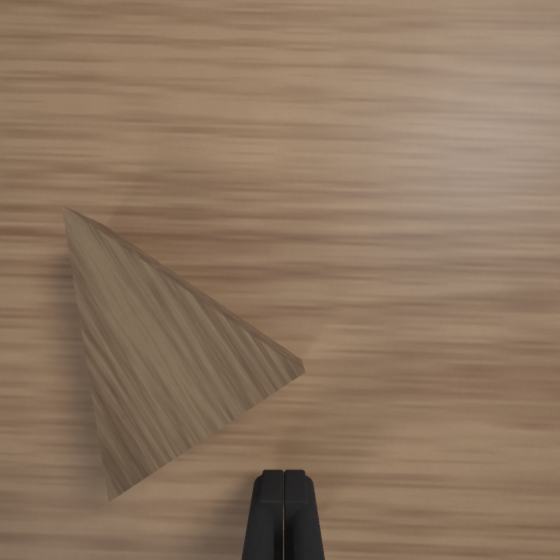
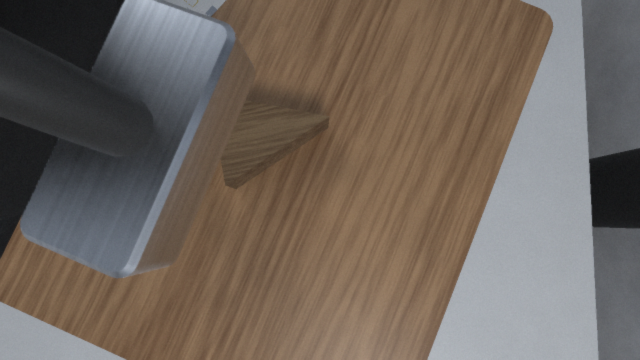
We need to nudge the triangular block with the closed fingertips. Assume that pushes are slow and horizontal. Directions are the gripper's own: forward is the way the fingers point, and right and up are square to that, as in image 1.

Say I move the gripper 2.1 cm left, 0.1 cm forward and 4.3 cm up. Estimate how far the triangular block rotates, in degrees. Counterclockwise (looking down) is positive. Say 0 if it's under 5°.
20
